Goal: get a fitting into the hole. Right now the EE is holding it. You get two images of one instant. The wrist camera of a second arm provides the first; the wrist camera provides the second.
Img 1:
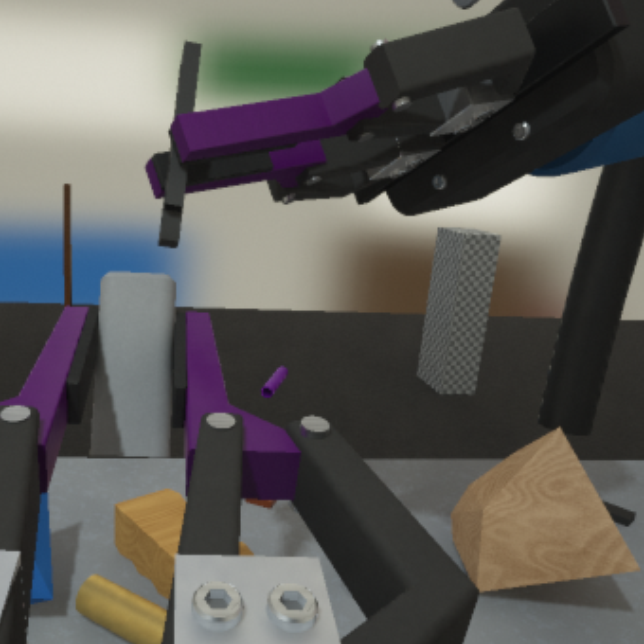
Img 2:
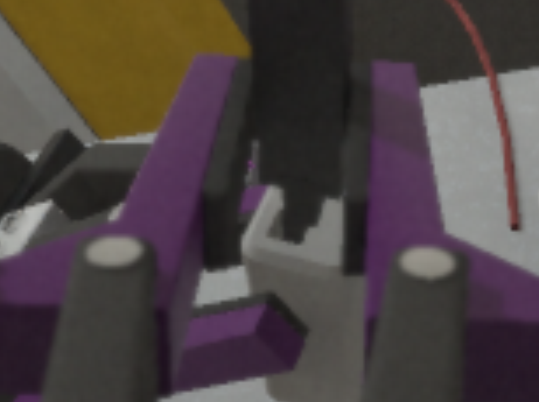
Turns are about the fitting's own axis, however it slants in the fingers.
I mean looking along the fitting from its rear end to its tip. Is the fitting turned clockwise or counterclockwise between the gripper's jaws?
Clockwise
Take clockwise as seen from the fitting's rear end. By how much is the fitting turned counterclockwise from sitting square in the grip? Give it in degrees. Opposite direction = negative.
-12
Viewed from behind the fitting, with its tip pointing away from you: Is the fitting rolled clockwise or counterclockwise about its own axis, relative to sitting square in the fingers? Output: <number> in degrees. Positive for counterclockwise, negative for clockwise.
-12
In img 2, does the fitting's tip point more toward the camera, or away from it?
Away
